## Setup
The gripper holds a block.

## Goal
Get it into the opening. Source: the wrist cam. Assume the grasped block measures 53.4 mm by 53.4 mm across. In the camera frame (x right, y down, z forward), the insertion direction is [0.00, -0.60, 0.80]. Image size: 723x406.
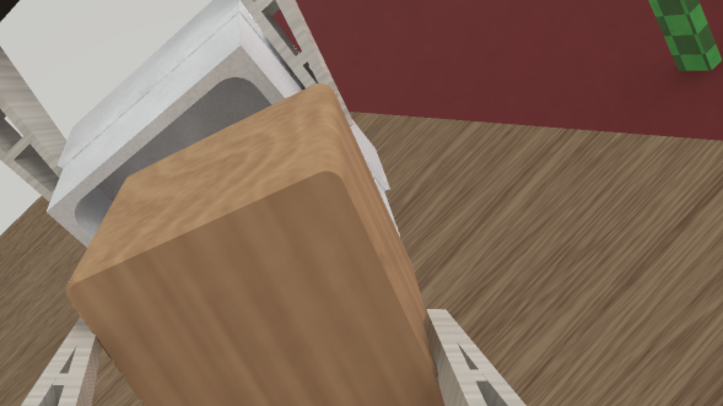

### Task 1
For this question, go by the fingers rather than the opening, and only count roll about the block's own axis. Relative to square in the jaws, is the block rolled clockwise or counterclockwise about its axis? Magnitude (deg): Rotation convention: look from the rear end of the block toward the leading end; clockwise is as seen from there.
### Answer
27 degrees counterclockwise
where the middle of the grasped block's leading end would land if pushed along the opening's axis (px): [267, 197]
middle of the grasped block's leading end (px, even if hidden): [270, 229]

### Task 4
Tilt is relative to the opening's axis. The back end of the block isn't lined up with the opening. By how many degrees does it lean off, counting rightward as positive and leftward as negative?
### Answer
-5°

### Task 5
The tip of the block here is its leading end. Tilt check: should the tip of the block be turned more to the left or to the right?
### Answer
left

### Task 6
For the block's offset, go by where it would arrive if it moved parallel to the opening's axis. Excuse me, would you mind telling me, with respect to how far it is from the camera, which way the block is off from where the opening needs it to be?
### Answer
Too near the camera

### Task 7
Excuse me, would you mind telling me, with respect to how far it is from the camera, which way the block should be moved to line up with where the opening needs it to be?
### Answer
Farther from the camera
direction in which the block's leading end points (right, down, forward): [0.08, -0.51, 0.85]

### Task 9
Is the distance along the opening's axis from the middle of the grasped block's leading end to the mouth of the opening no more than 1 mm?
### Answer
no
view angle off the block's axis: 25 degrees
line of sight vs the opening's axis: 30 degrees

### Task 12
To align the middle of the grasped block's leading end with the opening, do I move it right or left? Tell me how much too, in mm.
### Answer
11 mm left

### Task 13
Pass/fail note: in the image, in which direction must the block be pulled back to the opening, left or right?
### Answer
Left
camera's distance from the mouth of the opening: 19.7 cm

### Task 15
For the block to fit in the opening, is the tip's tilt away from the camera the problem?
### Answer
Yes

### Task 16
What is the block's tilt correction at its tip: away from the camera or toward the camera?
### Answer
The tip needs 6° toward the camera.

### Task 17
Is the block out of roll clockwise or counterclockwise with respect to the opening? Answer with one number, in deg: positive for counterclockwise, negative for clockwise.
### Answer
-12

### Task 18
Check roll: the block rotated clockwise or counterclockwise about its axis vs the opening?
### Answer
clockwise
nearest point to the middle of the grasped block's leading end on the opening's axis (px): [224, 256]
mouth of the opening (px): [225, 223]
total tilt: 8 degrees
